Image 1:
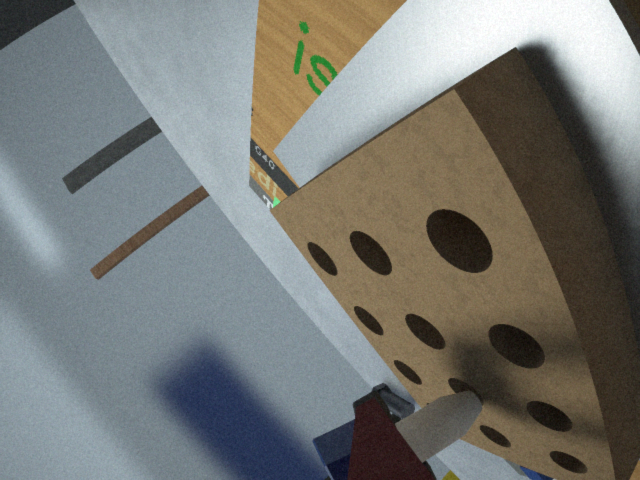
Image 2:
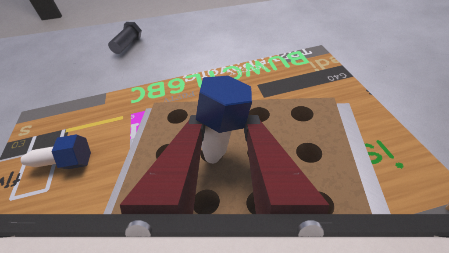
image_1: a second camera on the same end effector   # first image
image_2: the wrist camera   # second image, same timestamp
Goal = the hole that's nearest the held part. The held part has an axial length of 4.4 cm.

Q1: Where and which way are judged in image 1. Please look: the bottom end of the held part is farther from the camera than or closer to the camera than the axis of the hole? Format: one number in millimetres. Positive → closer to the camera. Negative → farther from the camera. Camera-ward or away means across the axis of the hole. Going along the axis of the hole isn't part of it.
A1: 4.2
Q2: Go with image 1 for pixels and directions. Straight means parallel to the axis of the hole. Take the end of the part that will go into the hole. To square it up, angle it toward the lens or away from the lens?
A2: Toward the lens
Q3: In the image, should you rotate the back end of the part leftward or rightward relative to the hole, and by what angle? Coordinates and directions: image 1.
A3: Rightward, 18°
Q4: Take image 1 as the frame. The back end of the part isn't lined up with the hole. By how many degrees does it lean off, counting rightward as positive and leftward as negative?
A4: -18°
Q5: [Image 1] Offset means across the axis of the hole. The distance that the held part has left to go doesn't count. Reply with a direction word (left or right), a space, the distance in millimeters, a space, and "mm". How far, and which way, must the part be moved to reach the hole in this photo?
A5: left 3.7 mm
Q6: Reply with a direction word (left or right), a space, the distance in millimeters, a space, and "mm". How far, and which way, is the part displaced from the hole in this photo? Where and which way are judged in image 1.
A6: right 3.7 mm
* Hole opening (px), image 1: [465, 392]
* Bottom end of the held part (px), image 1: [474, 401]
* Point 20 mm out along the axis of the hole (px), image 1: [422, 444]
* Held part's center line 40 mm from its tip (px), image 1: [346, 476]
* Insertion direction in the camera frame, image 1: [0.72, -0.59, 0.38]
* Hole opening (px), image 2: [212, 152]
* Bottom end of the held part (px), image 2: [211, 158]
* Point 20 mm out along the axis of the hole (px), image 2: [206, 128]
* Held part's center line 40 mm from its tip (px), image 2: [225, 95]
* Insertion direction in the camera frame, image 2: [0.10, 0.68, 0.72]
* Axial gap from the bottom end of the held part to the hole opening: 2.2 mm
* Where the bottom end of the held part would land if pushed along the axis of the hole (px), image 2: [212, 160]
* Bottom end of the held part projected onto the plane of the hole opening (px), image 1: [478, 395]
